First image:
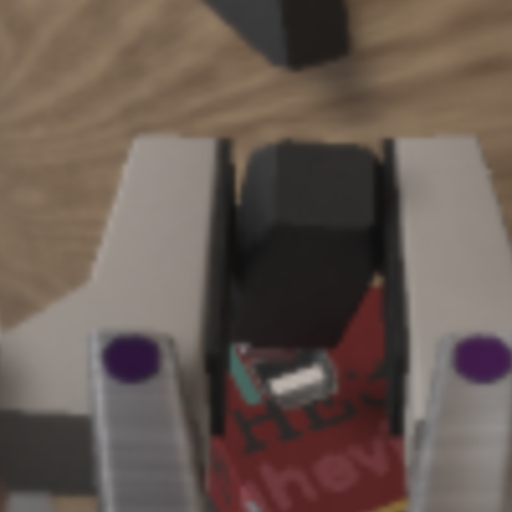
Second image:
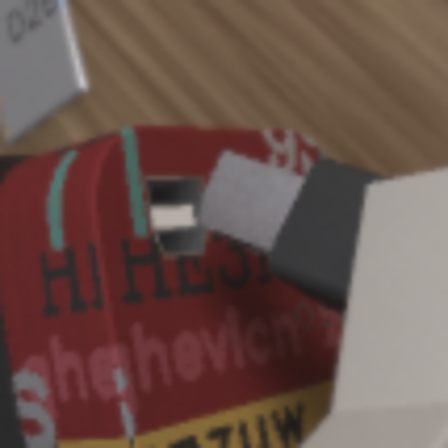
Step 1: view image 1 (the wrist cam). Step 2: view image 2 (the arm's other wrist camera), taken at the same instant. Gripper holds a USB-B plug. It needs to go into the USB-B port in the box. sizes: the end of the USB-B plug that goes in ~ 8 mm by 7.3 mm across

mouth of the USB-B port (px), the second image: (178, 215)
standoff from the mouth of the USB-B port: 9.9 mm

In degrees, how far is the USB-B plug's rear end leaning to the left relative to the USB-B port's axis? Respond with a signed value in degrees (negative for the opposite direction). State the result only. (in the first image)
-7

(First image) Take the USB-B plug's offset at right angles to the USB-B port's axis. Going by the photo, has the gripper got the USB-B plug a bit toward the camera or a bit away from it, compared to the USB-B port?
A bit toward the camera, 1.1 mm.

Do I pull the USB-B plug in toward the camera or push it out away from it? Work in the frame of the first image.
Push it out away from the camera, 1.1 mm.
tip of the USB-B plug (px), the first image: (269, 329)
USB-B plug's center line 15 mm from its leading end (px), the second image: (345, 242)
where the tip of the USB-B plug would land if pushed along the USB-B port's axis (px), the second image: (157, 215)

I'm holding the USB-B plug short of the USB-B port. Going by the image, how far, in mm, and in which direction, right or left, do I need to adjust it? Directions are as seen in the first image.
3.1 mm, right

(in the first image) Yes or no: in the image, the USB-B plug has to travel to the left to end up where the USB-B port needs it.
No
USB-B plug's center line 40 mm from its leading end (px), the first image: (319, 198)
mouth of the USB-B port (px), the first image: (296, 375)

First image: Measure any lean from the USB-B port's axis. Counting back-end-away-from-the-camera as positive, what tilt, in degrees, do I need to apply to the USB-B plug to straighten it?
24 degrees

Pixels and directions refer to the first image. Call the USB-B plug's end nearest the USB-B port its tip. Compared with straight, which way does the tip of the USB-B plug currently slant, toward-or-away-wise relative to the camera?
Away from the camera
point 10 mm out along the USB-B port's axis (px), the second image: (249, 199)

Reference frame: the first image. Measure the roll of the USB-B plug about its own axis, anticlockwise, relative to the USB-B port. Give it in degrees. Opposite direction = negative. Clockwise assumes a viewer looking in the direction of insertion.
-24
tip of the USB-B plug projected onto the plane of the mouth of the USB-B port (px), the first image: (270, 383)
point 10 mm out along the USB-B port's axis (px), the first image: (296, 321)
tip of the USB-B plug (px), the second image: (228, 199)

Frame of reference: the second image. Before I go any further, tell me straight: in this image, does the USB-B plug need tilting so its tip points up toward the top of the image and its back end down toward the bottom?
No

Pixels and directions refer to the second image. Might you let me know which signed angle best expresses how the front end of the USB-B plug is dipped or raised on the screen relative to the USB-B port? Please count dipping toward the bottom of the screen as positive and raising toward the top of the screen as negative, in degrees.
-24°
